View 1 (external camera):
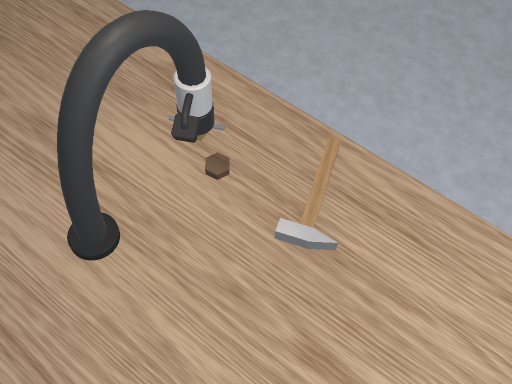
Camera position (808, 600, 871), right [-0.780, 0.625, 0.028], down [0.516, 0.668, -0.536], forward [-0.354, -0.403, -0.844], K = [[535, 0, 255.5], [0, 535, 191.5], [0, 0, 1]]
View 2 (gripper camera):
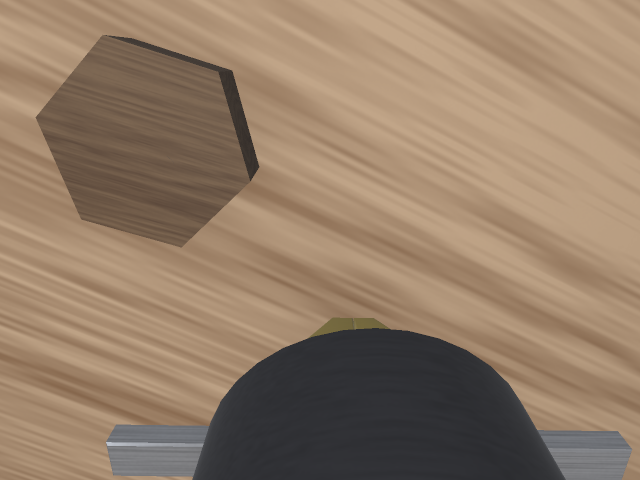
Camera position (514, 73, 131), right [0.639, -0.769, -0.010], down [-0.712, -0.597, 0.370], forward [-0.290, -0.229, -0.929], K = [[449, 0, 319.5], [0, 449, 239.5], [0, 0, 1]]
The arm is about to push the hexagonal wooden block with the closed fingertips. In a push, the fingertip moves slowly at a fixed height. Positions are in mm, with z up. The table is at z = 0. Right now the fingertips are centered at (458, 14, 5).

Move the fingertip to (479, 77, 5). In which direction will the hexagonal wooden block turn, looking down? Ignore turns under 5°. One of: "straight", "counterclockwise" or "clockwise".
counterclockwise

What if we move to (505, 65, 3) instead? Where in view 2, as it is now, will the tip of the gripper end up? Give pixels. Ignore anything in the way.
(325, 106)
